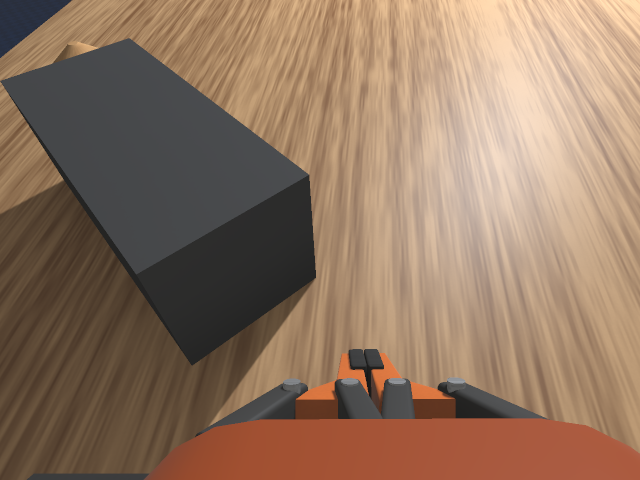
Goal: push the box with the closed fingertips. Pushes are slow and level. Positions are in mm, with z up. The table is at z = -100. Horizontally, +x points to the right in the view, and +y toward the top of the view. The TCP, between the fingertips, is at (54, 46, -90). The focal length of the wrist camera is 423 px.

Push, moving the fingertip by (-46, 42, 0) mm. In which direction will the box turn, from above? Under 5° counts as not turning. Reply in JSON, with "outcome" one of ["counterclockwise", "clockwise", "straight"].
{"outcome": "straight"}

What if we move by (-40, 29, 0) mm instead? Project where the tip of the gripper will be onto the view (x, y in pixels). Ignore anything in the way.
(254, 313)
